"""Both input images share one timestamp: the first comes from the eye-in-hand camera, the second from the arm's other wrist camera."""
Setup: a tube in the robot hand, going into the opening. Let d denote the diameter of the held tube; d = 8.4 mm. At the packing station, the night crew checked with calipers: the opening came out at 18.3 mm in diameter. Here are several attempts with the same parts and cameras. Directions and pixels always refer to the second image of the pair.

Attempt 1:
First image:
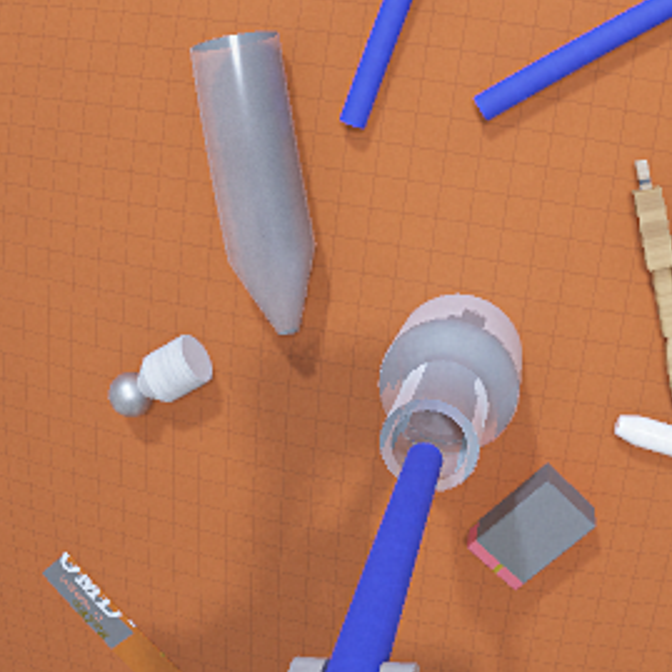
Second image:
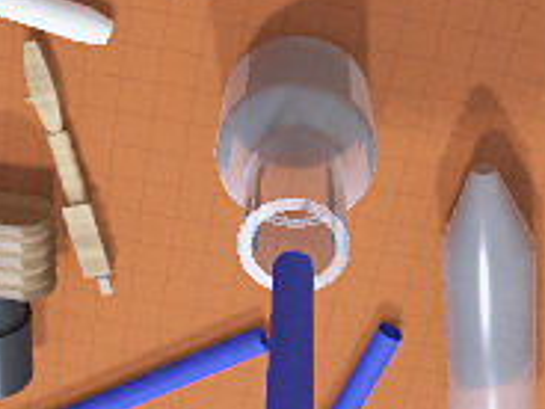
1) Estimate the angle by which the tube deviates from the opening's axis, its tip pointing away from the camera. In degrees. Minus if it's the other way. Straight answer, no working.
0

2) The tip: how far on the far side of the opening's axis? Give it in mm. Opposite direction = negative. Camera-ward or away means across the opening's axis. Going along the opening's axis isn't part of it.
0.0
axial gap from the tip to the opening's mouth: 8.0 mm

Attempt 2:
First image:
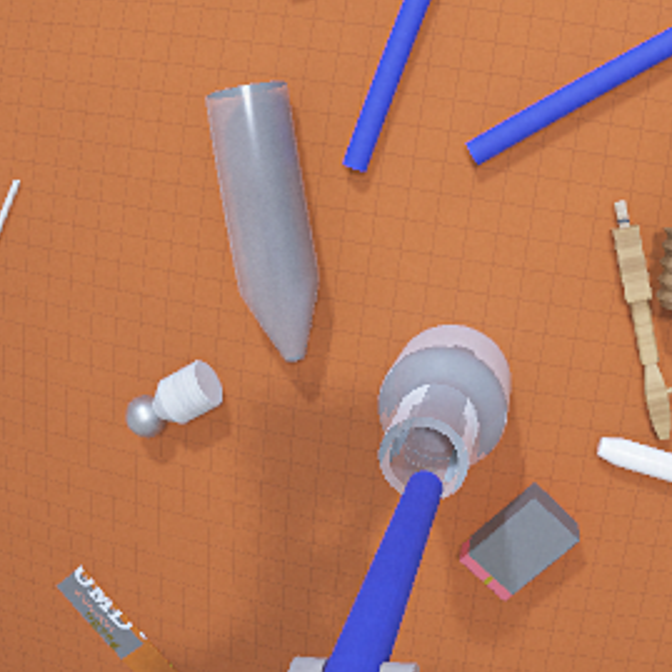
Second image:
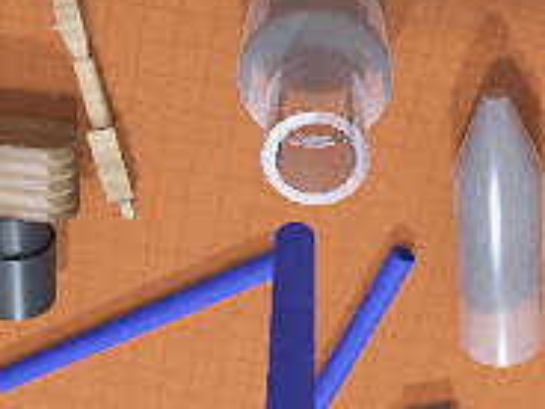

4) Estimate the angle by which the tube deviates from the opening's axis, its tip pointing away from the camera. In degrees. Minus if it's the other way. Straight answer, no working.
-3

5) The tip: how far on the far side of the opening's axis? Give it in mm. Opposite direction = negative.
+3.2
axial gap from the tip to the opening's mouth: 26.9 mm

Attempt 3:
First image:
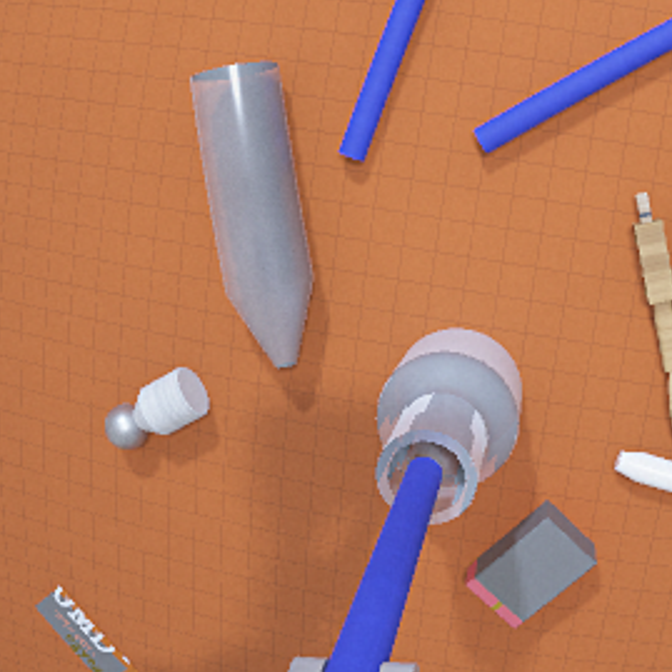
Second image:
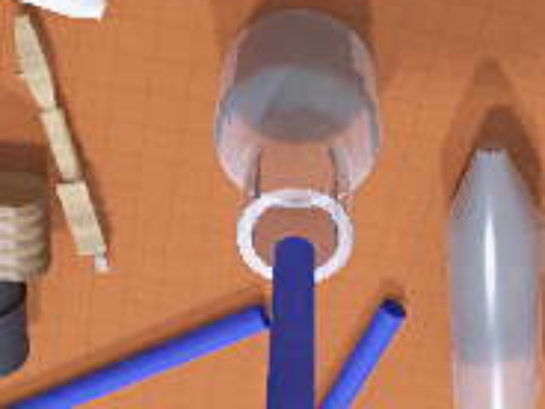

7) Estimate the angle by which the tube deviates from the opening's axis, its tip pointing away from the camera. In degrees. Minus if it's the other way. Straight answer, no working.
+1

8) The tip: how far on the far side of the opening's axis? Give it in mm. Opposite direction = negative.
+2.1
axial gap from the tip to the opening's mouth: 2.5 mm

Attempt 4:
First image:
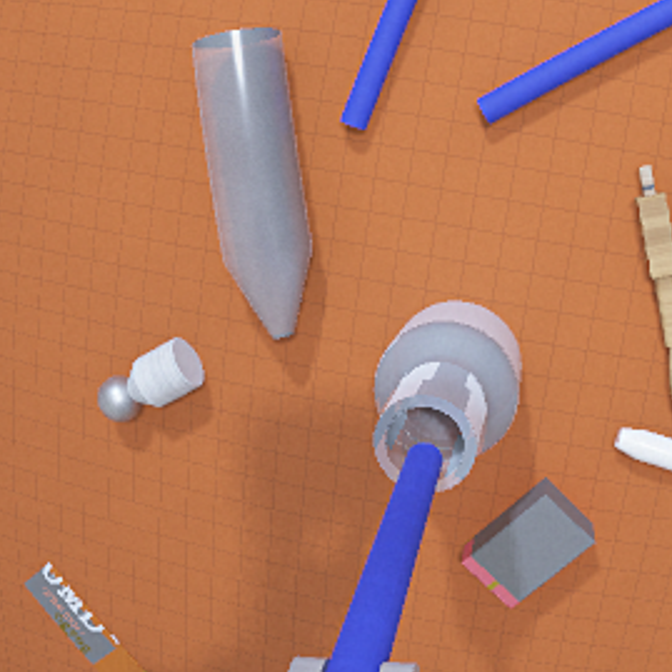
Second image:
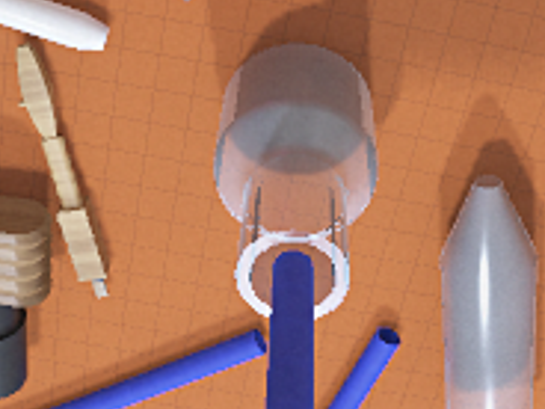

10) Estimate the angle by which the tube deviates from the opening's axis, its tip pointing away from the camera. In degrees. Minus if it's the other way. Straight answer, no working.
+3

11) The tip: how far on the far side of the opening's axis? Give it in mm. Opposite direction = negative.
-3.3
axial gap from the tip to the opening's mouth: 1.0 mm

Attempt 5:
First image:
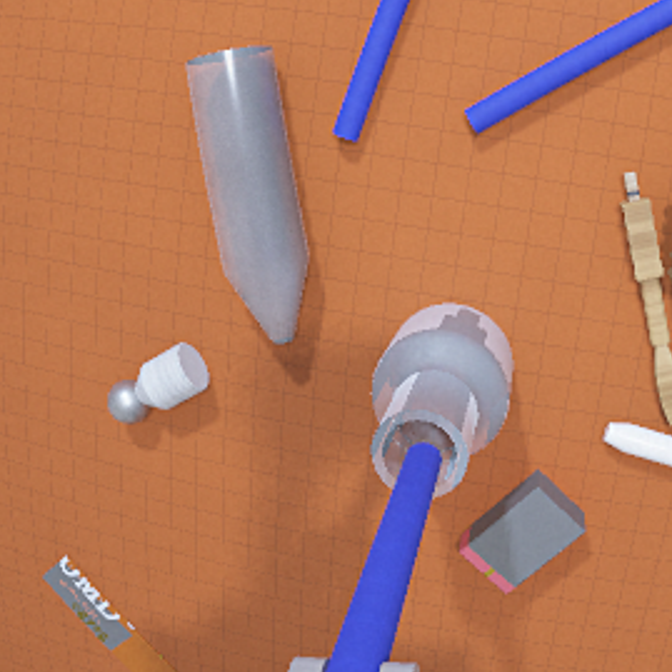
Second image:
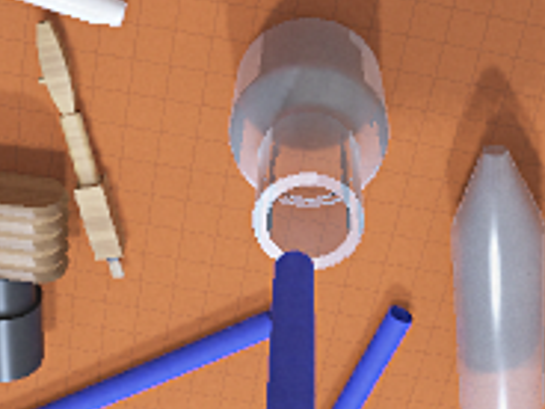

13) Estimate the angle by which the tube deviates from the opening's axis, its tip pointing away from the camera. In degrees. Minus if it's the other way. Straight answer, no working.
0

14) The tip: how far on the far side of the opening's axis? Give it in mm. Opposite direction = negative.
+3.9
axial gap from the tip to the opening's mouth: 11.7 mm

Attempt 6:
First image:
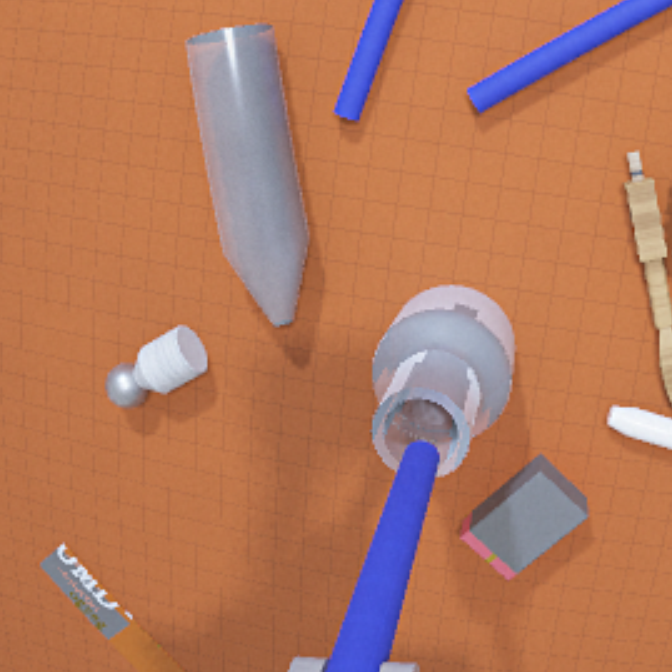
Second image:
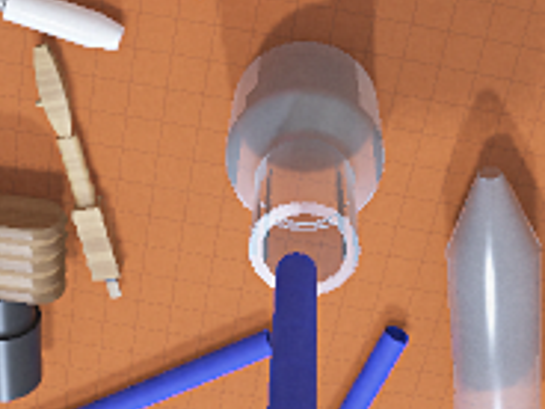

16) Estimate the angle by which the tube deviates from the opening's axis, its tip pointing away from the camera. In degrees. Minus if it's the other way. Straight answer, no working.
0

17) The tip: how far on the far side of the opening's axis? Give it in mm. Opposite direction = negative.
-1.6
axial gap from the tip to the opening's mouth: 10.2 mm
